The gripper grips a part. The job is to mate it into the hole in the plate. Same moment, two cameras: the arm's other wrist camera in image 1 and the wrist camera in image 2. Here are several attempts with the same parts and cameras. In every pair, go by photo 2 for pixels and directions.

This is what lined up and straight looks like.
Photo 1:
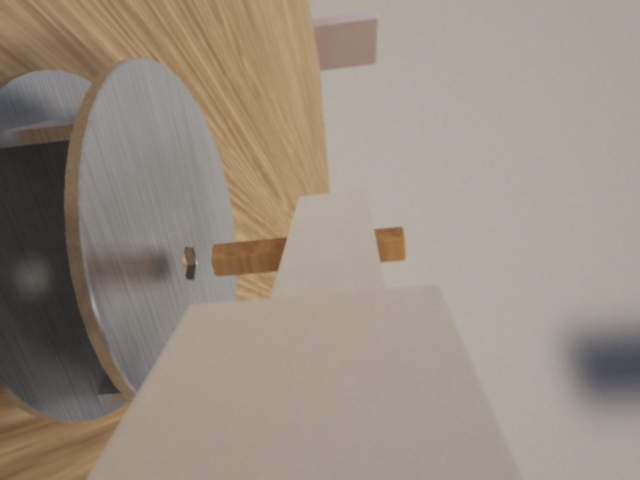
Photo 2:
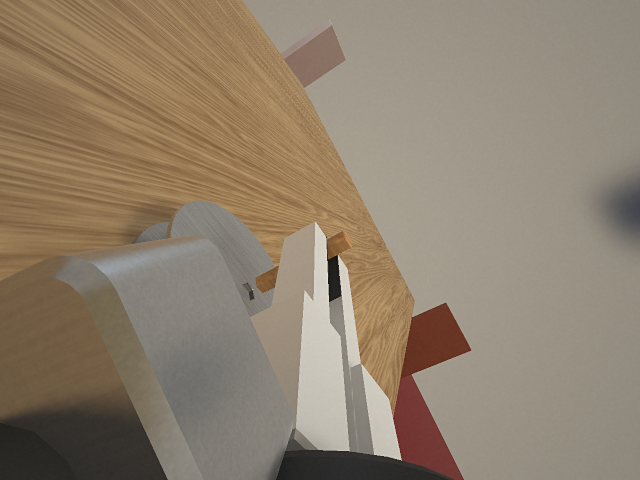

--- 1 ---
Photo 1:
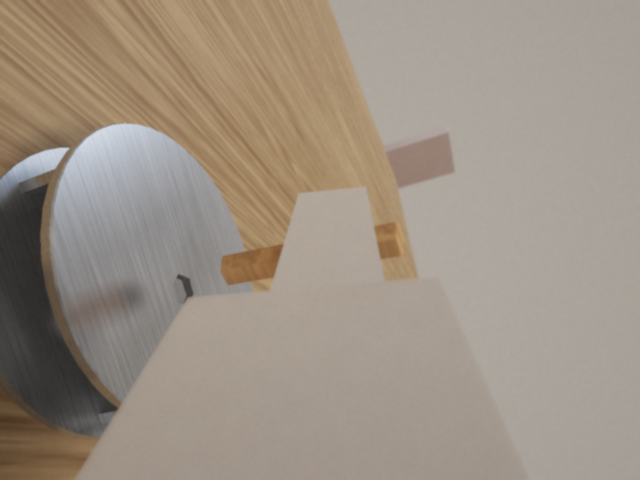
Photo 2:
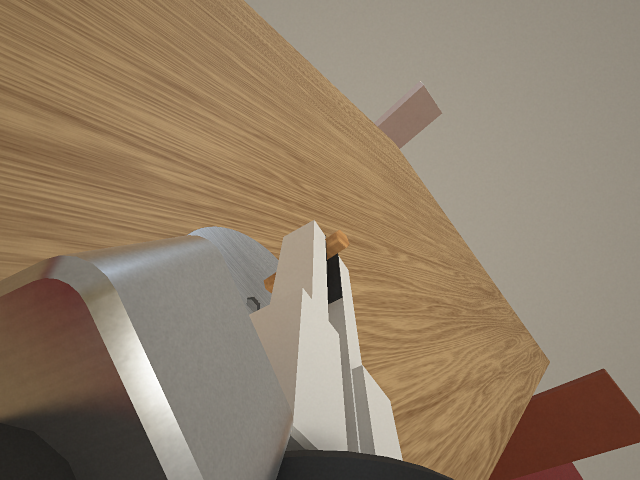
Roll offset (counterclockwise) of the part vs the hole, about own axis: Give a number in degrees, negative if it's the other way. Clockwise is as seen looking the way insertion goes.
24
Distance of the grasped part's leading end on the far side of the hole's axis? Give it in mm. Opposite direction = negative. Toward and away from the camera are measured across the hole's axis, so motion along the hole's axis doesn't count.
-1.3
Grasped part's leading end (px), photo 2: (270, 285)
